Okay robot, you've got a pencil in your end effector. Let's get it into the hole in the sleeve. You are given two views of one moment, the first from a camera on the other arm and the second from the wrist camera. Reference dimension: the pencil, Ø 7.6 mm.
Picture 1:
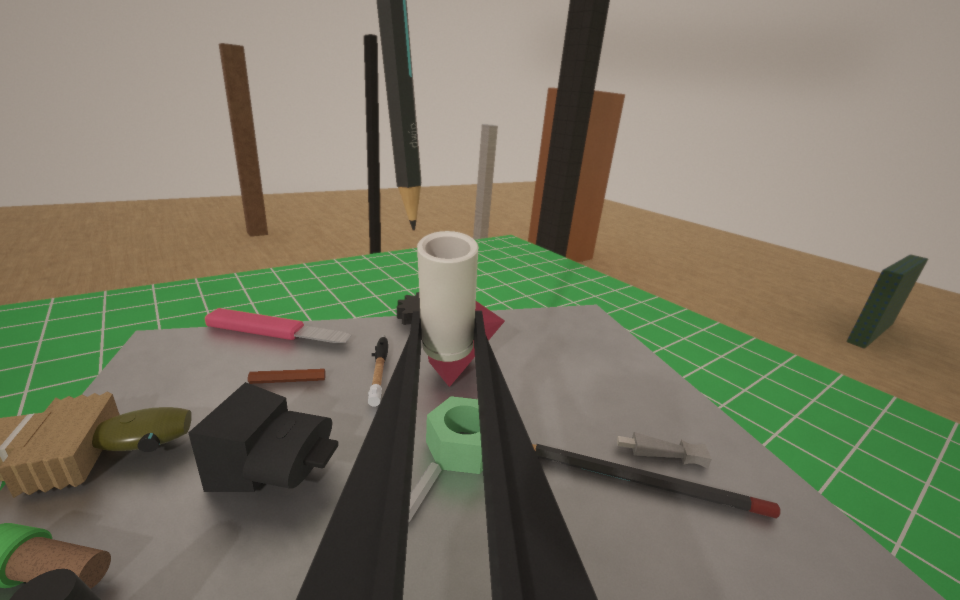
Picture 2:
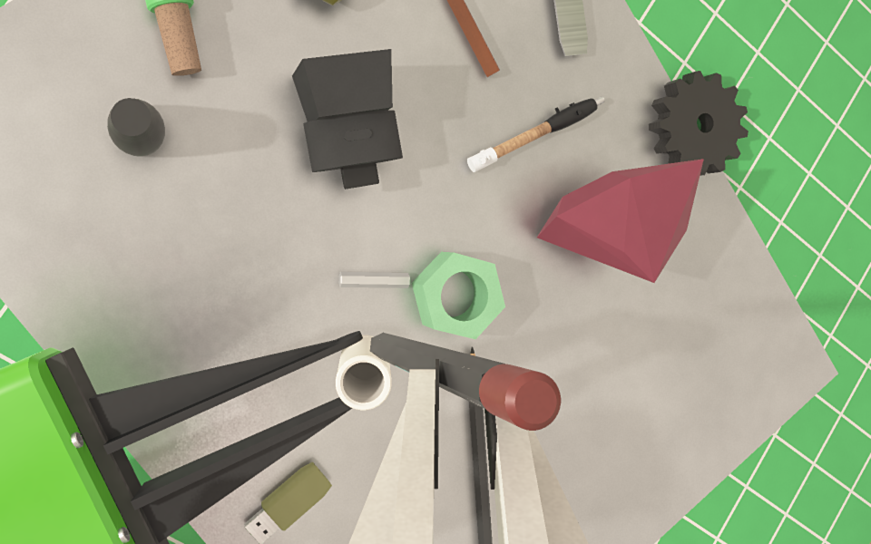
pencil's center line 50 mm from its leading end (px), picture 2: (405, 354)
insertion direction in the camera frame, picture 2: [-0.08, -0.09, 0.99]

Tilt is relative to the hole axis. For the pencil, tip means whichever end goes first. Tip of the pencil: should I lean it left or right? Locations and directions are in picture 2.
Right.

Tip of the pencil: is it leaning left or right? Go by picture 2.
Left.
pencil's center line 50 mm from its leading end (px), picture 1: (394, 28)
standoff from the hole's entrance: 0 mm

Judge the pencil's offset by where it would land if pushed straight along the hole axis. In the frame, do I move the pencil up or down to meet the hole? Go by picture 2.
down

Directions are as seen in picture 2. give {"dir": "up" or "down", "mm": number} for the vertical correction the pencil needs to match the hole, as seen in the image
{"dir": "down", "mm": 12}

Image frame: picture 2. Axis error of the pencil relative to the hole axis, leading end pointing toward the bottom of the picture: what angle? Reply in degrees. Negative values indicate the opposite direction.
7

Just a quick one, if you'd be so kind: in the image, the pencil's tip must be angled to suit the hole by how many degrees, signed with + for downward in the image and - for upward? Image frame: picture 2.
-7°
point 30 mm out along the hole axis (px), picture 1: (448, 134)
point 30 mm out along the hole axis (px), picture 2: (362, 408)
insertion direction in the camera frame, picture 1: [-0.05, 0.79, 0.61]
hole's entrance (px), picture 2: (363, 383)
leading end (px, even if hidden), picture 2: (375, 343)
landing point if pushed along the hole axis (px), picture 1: (413, 230)
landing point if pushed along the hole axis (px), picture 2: (375, 343)
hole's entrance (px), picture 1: (447, 245)
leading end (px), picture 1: (413, 230)

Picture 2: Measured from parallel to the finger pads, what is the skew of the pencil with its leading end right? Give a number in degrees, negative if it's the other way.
-13

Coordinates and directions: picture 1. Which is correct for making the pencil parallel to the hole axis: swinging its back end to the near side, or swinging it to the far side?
near side

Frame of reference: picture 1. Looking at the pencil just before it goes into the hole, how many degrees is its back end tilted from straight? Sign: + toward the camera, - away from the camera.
-10°
